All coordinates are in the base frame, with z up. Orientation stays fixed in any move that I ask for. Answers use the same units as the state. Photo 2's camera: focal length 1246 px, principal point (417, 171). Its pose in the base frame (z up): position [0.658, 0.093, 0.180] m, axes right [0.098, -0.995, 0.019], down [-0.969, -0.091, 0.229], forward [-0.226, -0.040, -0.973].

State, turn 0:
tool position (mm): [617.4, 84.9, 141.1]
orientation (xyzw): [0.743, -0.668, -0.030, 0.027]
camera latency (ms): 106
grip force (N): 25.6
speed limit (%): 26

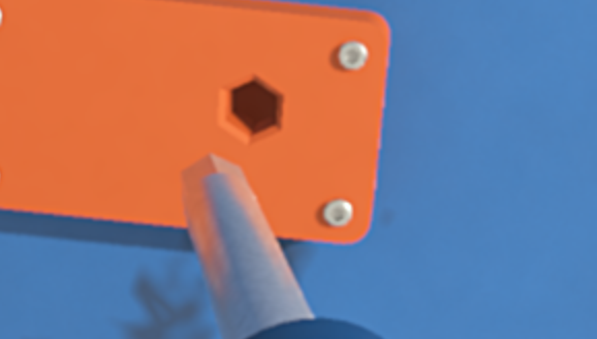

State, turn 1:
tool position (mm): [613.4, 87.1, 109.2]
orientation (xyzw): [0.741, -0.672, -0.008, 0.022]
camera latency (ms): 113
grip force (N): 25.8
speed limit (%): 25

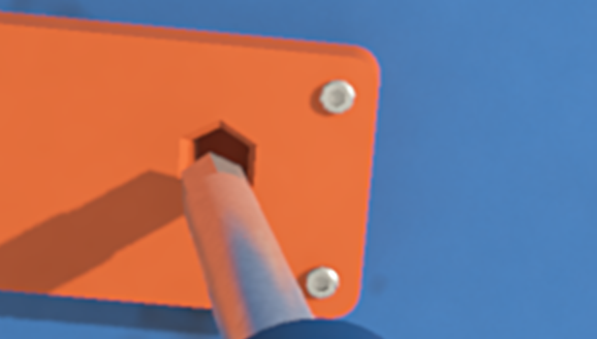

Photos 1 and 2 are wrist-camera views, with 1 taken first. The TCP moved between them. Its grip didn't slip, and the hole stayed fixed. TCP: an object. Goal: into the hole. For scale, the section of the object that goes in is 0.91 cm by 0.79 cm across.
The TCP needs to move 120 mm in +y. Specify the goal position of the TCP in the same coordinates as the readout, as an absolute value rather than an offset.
[613.4, 207.1, 109.2]
